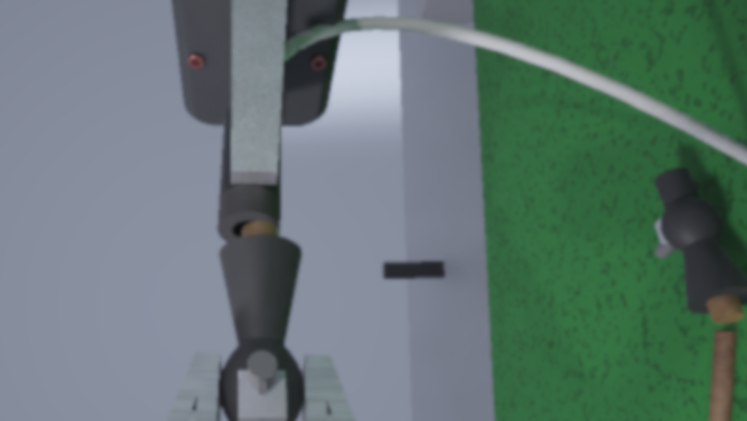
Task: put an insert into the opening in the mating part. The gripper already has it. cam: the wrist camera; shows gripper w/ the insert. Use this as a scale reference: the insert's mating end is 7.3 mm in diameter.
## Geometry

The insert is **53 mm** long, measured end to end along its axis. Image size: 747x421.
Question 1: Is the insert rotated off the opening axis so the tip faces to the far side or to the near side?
Near side
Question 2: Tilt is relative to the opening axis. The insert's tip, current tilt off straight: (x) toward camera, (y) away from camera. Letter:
x
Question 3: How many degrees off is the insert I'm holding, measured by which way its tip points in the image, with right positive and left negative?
-2°
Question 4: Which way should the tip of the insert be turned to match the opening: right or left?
Right
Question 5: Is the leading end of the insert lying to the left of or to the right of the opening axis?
Right
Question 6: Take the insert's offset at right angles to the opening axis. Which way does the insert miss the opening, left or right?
right
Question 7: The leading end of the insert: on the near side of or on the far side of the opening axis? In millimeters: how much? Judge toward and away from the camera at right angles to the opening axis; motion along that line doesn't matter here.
9 mm to the near side
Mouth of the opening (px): (248, 230)
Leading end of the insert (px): (260, 229)
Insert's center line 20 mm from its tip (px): (261, 321)
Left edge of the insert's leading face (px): (242, 230)
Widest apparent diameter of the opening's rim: 34 px
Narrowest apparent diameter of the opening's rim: 19 px
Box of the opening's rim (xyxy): [231, 220, 266, 240]
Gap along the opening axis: 6 mm
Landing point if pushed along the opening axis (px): (260, 207)
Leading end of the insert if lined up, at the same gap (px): (248, 252)
